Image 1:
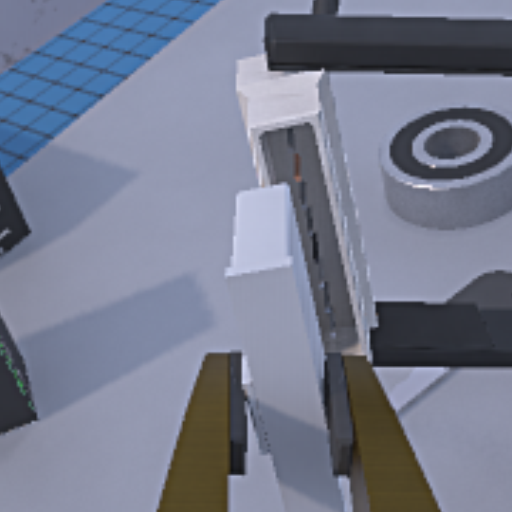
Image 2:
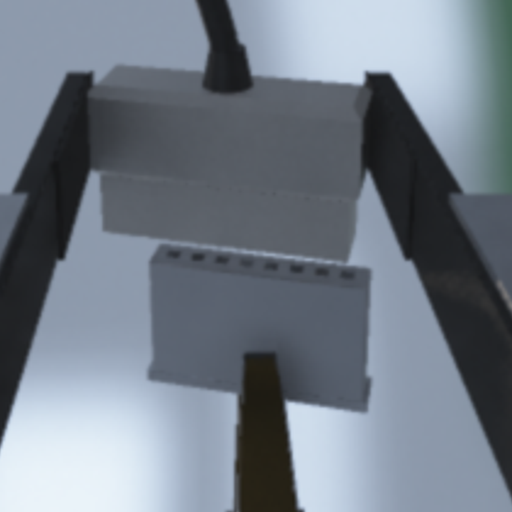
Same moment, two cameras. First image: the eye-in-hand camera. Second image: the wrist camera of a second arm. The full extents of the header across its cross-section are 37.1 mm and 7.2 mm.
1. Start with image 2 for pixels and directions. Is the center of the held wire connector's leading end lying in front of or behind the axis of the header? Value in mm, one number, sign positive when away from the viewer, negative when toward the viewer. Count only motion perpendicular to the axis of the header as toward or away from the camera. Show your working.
Image 2: leading end at (258, 264), header at (228, 233)
Image 1: leading end at (289, 309), header at (313, 252)
Let g be the gap along the axis, d the offset away from image 2's camera, and s the offset to the right in image 2
s ≈ 4.9 mm
In image 2 it looks 5.0 mm out along the axis: 0.87 g - 0.49 d + 0.01 s = 5.0
In image 1 it looks -3.7 mm across the axis (right is positive): -1.0 d - 0.1 s = -3.7
Solving: g = 7.5 mm, d = 3.2 mm
So: 3.2

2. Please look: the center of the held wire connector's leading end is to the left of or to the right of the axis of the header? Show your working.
Leading end at (258, 264), header at (228, 233)
Gap along the axis ≈ 7.5 mm
Pushed straight in, it lands at (258, 224)
Its miss has a component of 30.0 px to the right
Scale that way ≈ 6.18 px/mm
Offset = 30.0 / 6.18 = 4.9 mm
So: right

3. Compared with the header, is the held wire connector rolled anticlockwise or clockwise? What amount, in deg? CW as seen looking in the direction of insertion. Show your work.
Across its leading end, its midline runs from (153, 251) to (370, 277)
Matched to the header, that would run from (154, 250) to (369, 278)
So it's rolled about 1° clockwise
So: clockwise, 1°

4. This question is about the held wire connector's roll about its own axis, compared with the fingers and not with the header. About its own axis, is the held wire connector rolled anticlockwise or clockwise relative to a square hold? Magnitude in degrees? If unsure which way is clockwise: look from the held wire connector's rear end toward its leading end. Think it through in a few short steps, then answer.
Across its leading end, its midline runs from (153, 251) to (370, 277)
Square in the fingers, that would run from (148, 265) to (369, 263)
So it's rolled about 14° anticlockwise
So: anticlockwise, 14°

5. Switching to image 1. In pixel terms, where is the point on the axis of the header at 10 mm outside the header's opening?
(316, 287)

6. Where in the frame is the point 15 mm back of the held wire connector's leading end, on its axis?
(291, 372)

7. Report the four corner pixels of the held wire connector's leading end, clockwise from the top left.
(235, 191), (288, 181), (337, 415), (291, 422)

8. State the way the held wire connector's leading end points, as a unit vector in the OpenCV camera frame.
[0.04, -0.51, 0.86]

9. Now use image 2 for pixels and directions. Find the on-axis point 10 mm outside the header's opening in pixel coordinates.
(229, 288)

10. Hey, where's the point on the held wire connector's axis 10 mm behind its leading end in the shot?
(258, 316)

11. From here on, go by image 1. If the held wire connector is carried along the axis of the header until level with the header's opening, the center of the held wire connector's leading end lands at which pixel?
(289, 282)
